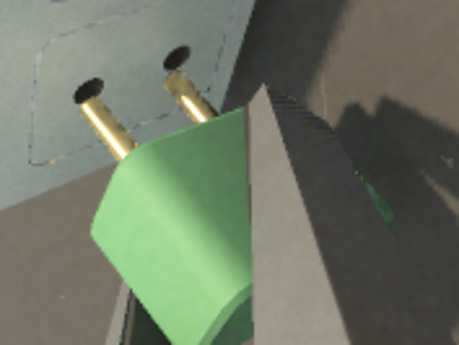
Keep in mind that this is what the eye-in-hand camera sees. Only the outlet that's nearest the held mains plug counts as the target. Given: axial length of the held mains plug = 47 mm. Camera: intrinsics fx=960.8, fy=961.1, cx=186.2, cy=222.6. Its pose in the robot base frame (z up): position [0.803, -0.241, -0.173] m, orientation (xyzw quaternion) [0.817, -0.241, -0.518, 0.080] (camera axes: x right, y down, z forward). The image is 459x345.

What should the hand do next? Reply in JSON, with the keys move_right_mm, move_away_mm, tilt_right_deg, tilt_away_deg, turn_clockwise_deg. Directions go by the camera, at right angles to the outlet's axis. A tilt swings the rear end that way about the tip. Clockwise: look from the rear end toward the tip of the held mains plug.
{"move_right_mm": 2.1, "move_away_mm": 1.2, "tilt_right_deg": -1, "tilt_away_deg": -4, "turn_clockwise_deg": -9}
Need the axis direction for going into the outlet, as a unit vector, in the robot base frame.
[-0.31, 0.95, 0.00]
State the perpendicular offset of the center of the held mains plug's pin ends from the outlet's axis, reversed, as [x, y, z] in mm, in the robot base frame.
[0.1, 0.0, -2.4]
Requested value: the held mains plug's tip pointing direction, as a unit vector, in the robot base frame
[-0.26, 0.96, 0.05]
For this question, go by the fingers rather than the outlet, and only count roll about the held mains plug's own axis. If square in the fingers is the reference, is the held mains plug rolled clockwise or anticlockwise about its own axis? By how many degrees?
Anticlockwise, 22°
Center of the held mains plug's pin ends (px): (131, 90)
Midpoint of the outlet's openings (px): (133, 74)
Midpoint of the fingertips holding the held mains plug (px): (220, 200)
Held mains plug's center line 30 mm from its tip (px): (234, 214)
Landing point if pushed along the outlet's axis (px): (122, 79)
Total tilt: 4°
